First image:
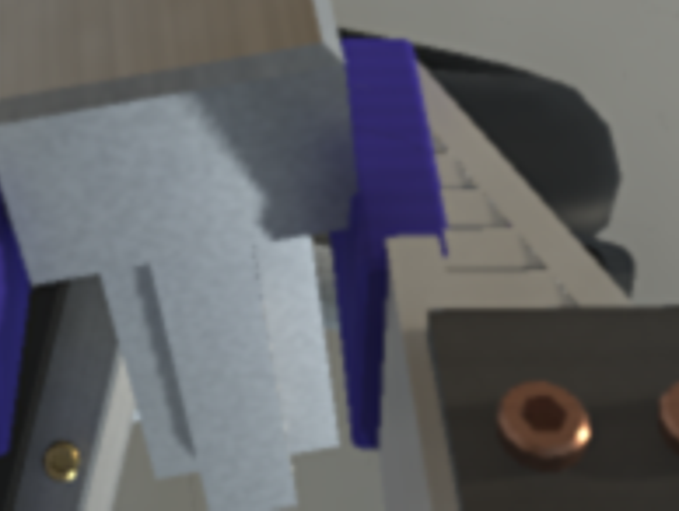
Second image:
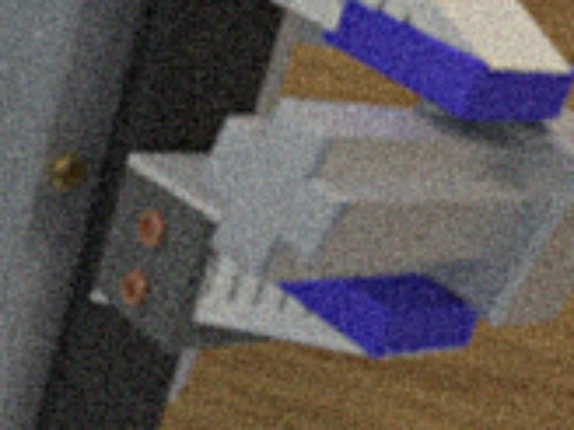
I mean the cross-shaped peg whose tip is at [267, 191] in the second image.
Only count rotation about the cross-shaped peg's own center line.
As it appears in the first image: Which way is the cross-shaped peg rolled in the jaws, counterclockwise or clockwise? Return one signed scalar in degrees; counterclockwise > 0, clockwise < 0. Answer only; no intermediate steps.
6
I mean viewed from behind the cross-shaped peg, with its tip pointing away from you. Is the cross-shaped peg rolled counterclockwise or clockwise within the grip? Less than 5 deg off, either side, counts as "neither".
counterclockwise
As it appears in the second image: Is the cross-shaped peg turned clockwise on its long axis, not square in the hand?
yes
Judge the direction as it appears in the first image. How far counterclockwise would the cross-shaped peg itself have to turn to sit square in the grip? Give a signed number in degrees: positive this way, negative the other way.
-6
